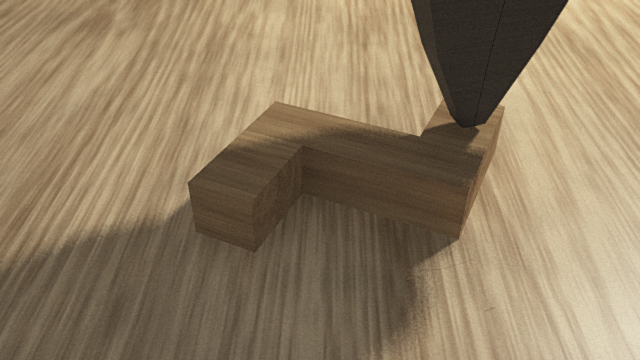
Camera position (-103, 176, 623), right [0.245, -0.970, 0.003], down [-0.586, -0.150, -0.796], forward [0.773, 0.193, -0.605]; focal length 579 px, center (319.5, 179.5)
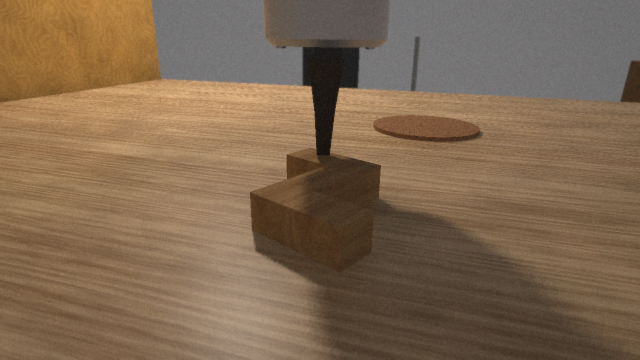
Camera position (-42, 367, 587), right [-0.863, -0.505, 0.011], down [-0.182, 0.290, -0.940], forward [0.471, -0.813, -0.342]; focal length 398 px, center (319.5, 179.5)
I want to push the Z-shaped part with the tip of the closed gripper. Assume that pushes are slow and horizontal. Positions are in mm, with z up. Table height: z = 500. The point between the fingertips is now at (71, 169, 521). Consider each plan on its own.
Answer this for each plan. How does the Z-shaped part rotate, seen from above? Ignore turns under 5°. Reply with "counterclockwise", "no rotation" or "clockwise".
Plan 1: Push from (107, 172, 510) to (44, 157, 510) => clockwise
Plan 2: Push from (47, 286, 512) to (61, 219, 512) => clockwise
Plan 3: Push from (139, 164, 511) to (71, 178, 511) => clockwise
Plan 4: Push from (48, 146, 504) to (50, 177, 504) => no rotation
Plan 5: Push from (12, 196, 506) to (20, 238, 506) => clockwise
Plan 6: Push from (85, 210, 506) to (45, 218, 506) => counterclockwise
